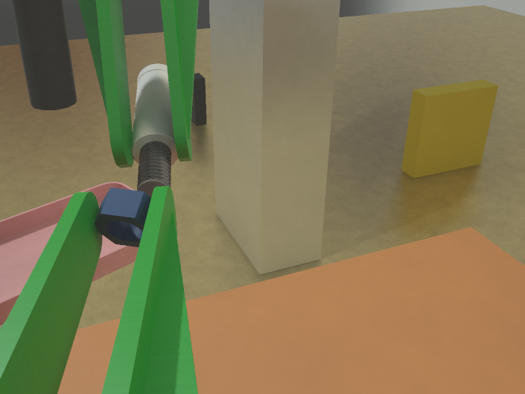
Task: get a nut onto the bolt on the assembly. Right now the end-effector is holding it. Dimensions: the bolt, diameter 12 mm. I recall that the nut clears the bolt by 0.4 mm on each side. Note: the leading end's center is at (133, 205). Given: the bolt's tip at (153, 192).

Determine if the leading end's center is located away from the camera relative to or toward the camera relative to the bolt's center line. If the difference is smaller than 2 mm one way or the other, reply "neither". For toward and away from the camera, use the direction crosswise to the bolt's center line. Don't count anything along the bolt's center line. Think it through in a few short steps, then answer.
Leading end at (133, 205), bolt at (153, 192)
Gap along the axis ≈ 11.4 mm
Pushed straight on, it lands at (135, 182)
Its miss has a component of 8.8 px toward the camera
Scale that way ≈ 2.11 px/mm
Offset = 8.8 / 2.11 = 4.2 mm
Answer: Toward
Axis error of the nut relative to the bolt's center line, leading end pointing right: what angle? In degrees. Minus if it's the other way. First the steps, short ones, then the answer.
Leading end at (133, 205)
10 mm back along its center line: (124, 231)
If it were straight, that would be at (132, 227)
The difference has a component of 7.0 px left
At about 3.2 px/mm, that's 7.0 / 3.2 = 2.2 mm
Its rear end leans asin(2.2 / 10) = 13° that way, so its leading end points right
Answer: 13
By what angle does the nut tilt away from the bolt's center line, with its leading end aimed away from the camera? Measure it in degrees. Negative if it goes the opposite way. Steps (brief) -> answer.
Leading end at (133, 205)
10 mm back along its center line: (124, 231)
If it were straight, that would be at (132, 227)
The difference has a component of 5.6 px away from the camera
At about 2.15 px/mm, that's 5.6 / 2.15 = 2.6 mm
Its rear end leans asin(2.6 / 10) = 15° that way, so its leading end points toward the camera
Answer: -15
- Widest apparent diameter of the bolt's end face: 33 px
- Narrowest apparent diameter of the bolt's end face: 24 px
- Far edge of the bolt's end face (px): (152, 204)
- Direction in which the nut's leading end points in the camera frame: [0.16, -0.82, 0.55]
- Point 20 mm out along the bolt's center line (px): (151, 234)
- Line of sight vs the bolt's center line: 43°
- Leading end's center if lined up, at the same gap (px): (152, 215)
